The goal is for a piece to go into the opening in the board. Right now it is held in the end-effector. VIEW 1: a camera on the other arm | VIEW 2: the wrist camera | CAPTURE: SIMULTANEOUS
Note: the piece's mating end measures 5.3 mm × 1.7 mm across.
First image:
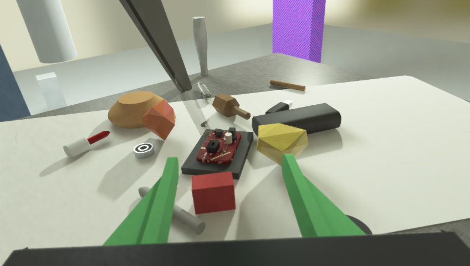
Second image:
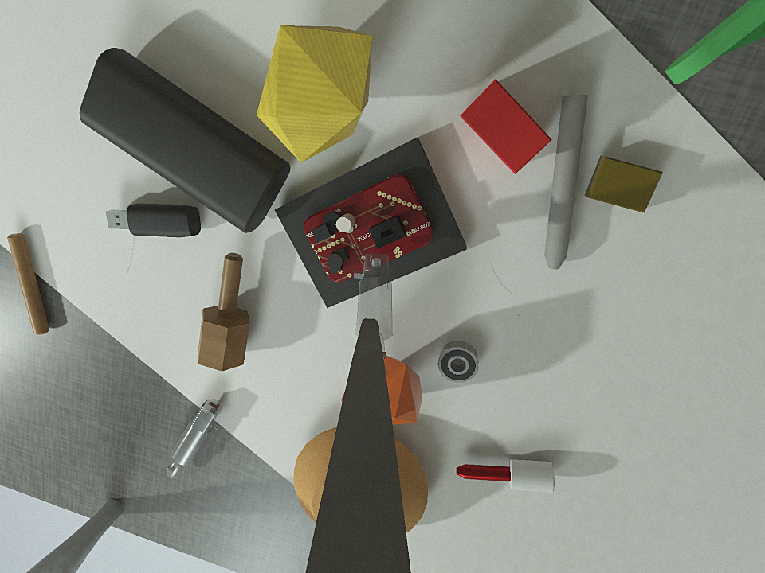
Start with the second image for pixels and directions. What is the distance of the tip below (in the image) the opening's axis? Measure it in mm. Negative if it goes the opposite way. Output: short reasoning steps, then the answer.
Tip at (376, 255), opening at (386, 233)
Gap along the axis ≈ 1.1 mm
Pushed straight in, it lands at (377, 254)
Its miss has a component of 21.9 px toward the bottom of the picture
Scale that way ≈ 2.41 px/mm
Offset = 21.9 / 2.41 = 9.1 mm
Answer: 9.1

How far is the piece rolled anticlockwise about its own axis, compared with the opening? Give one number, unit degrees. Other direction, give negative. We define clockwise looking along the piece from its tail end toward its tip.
-30

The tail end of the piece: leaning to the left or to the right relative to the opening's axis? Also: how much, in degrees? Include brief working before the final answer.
Tip at (376, 255)
30 mm back along its center line: (375, 301)
If it were straight, that would be at (361, 277)
The difference has a component of 12.8 px to the right
At about 2.8 px/mm, that's 12.8 / 2.8 = 4.6 mm
Its tail end leans asin(4.6 / 30) = 9° that way, so its tip points to the left
Answer: 9° right

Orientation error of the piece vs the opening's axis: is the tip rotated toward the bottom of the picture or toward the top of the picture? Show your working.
Tip at (376, 255)
30 mm back along its center line: (375, 301)
If it were straight, that would be at (361, 277)
The difference has a component of 24.9 px toward the bottom of the picture
At about 2.69 px/mm, that's 24.9 / 2.69 = 9.3 mm
Its tail end leans asin(9.3 / 30) = 18° that way, so its tip points toward the top of the picture
Answer: up
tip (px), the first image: (208, 137)
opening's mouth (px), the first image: (212, 143)
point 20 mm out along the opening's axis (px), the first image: (210, 123)
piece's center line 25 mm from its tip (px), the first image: (196, 113)
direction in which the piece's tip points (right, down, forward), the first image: [0.39, 0.84, 0.38]
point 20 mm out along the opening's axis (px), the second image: (377, 244)
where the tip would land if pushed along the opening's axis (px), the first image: (208, 138)

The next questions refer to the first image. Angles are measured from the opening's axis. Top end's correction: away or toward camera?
toward
